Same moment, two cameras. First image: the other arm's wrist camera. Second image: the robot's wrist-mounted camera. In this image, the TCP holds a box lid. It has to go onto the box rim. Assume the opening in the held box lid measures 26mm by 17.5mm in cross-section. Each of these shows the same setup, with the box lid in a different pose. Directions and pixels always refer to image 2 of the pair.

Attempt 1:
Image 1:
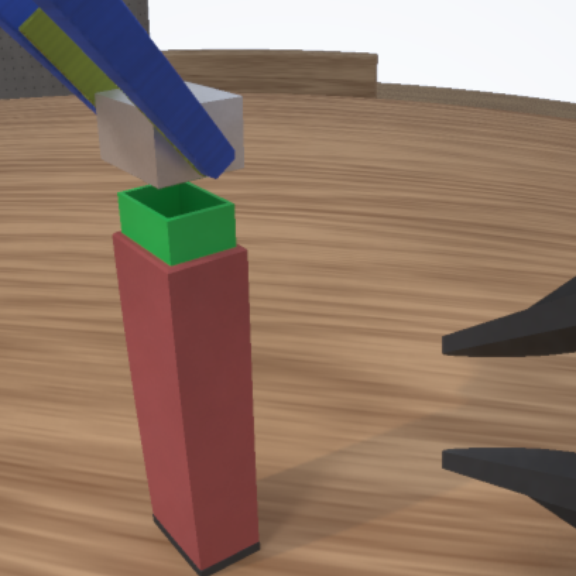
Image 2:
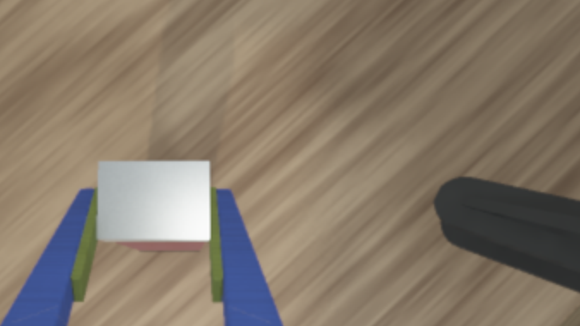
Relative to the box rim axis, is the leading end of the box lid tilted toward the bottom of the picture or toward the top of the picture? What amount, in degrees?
0°
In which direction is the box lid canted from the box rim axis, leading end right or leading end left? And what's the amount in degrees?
0°
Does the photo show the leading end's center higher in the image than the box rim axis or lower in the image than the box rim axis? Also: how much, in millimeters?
0.3 mm lower
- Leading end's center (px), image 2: (156, 206)
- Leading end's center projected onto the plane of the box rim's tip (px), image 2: (157, 209)

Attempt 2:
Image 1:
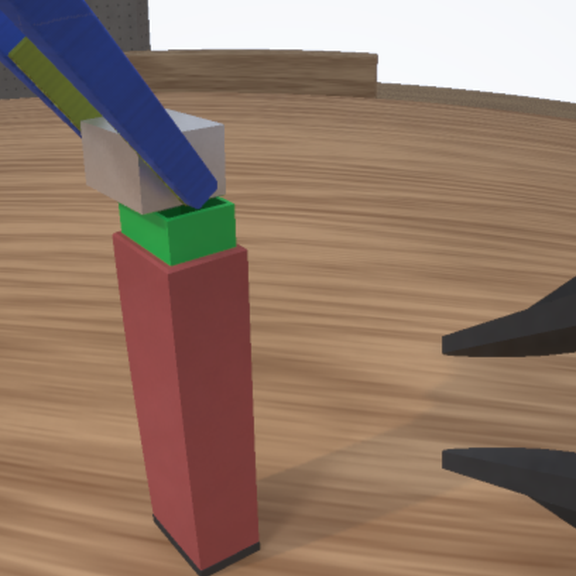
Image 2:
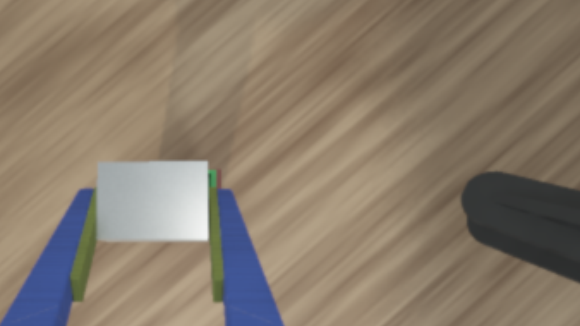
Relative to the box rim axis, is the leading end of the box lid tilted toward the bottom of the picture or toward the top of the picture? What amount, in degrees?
1° down
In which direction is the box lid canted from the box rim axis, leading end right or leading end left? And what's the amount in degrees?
1° right
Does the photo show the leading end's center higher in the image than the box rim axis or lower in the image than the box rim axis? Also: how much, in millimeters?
2.7 mm lower
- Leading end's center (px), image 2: (157, 206)
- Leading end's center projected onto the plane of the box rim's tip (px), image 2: (157, 206)

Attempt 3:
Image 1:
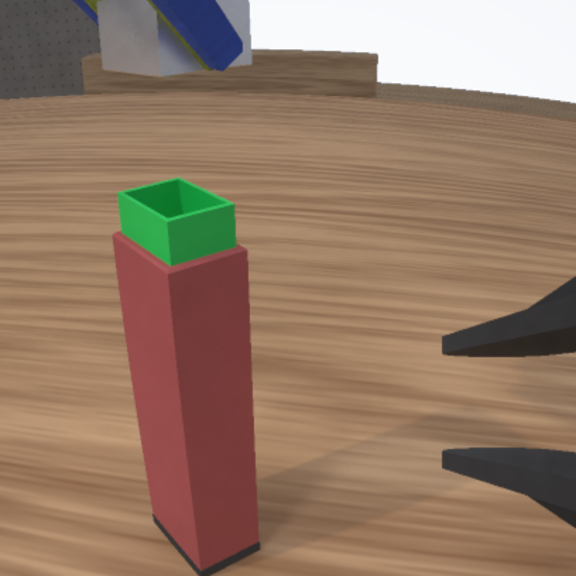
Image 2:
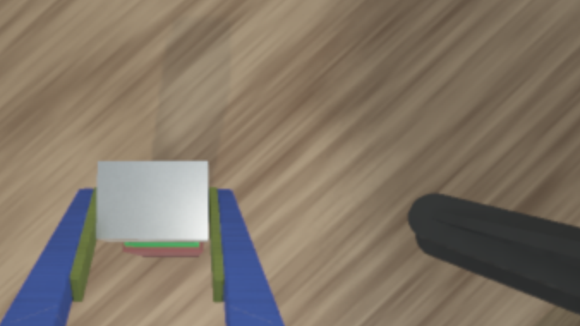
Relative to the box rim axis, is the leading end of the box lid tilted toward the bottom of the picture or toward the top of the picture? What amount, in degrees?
0°
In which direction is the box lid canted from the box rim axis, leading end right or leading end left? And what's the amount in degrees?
3° right
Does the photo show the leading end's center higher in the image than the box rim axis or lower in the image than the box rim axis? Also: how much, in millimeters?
1.9 mm higher
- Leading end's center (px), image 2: (158, 206)
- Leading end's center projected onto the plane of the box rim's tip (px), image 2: (162, 215)
